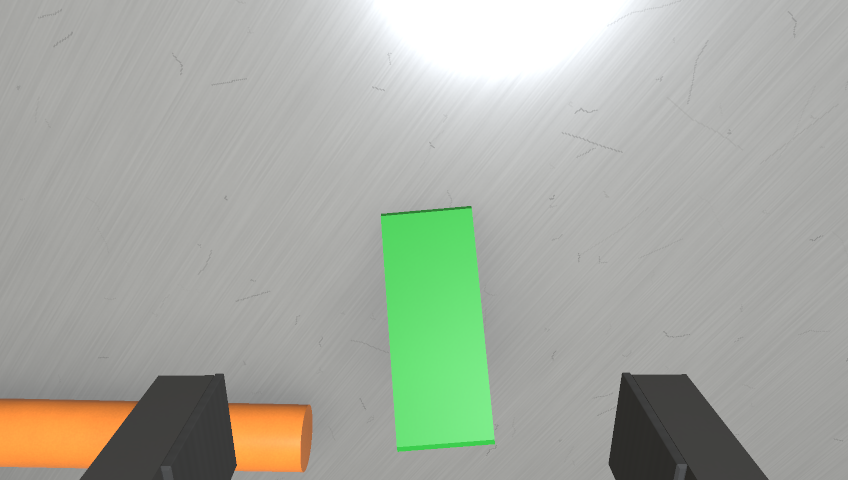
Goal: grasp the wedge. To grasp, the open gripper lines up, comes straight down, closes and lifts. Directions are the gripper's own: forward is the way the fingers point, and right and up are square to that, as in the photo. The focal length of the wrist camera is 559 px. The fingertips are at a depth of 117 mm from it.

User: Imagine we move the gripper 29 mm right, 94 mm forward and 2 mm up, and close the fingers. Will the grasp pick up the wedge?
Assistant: No

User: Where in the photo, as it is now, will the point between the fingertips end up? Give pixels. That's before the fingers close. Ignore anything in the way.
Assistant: (499, 249)

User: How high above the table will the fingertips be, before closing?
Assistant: 11 mm

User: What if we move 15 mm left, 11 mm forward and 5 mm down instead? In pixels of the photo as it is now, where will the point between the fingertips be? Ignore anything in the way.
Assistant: (358, 408)

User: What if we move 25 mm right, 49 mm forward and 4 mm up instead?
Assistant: (509, 297)
